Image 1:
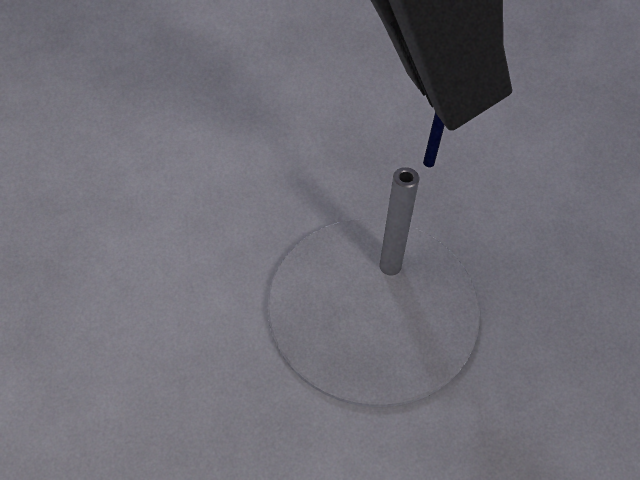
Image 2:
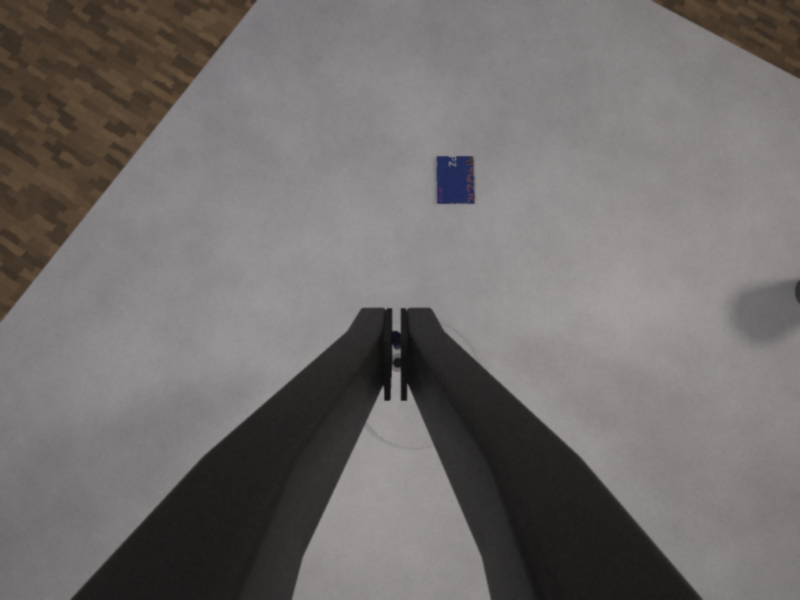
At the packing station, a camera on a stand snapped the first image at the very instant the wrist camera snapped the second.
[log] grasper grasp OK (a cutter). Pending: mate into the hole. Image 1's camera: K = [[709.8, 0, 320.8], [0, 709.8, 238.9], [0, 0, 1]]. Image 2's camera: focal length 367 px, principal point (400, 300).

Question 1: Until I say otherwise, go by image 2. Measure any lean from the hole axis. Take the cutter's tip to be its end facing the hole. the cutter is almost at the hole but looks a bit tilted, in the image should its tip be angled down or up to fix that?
its tip should be angled up.
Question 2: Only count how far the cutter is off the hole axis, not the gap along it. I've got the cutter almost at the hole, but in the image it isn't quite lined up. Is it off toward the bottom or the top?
top
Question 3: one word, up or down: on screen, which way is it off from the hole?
up
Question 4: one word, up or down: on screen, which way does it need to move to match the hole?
down
